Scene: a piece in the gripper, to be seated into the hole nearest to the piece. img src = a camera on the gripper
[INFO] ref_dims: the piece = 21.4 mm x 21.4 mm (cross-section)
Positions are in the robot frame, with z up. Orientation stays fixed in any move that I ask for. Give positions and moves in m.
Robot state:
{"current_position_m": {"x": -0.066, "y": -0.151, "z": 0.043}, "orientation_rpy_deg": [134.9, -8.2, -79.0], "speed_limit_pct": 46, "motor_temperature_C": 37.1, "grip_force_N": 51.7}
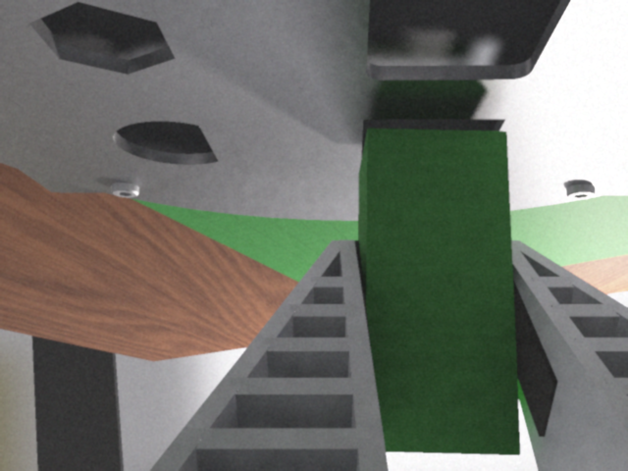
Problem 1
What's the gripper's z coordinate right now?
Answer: 0.043
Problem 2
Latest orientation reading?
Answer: [134.9, -8.2, -79.0]
